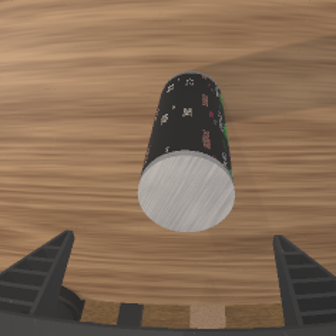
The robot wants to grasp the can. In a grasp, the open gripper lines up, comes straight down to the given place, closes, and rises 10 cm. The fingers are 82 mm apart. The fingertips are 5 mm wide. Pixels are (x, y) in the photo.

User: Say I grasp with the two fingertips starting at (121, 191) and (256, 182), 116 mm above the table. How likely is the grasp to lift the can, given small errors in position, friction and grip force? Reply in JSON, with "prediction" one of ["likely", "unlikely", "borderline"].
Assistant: {"prediction": "likely"}
